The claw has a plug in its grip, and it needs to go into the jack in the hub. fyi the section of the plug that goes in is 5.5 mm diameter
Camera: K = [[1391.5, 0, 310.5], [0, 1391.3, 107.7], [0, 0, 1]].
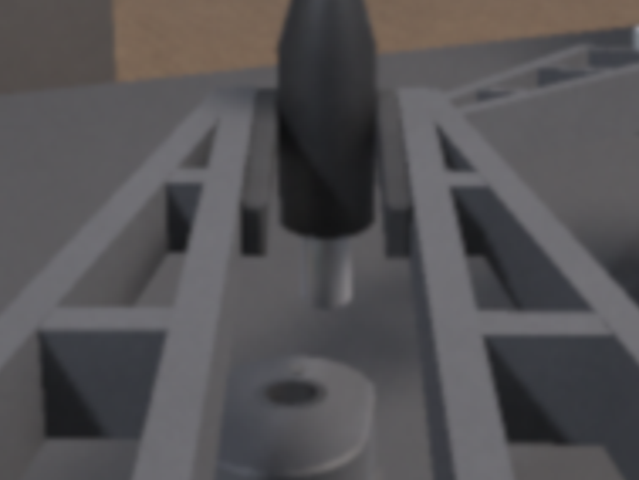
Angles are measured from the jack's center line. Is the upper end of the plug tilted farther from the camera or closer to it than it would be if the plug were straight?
closer

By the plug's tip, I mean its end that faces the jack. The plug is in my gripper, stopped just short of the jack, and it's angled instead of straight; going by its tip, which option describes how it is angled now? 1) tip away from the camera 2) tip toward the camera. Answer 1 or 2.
1

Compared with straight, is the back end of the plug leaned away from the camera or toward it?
Toward the camera

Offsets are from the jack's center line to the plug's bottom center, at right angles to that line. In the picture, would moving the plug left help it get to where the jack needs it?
Yes

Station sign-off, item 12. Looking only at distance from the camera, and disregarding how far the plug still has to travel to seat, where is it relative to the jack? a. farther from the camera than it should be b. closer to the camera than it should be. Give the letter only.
a
